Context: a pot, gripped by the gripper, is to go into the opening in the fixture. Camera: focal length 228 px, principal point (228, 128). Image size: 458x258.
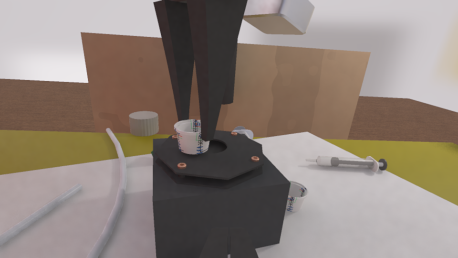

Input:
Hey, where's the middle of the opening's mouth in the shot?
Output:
(209, 145)

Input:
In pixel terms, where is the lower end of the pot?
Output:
(193, 147)

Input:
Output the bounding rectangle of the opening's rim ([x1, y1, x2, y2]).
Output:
[191, 138, 227, 153]

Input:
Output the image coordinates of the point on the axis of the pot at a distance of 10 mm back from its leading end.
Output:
(193, 136)

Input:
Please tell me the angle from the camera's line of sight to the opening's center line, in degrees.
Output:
65

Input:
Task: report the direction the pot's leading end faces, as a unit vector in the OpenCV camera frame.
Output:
[-0.06, 0.93, 0.35]

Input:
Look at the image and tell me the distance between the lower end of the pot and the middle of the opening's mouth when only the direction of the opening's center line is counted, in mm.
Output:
3.3

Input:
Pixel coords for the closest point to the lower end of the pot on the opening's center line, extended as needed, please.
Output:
(209, 141)

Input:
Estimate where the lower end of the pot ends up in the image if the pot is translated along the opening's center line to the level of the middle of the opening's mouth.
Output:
(193, 151)

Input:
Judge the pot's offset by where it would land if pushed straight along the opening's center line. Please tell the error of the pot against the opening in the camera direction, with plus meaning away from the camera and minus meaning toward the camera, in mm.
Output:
-11.8 mm

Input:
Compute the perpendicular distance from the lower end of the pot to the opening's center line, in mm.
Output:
17.6
